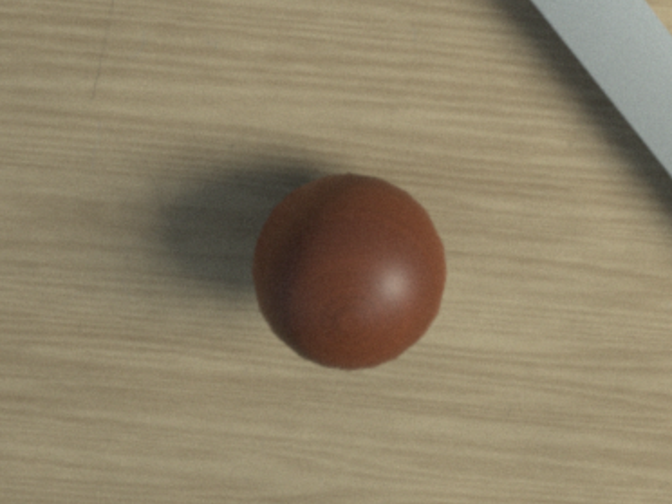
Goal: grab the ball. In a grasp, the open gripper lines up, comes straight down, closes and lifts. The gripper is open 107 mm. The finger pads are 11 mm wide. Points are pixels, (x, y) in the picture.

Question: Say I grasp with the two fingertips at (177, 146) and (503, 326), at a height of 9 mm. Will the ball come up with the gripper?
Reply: Yes.
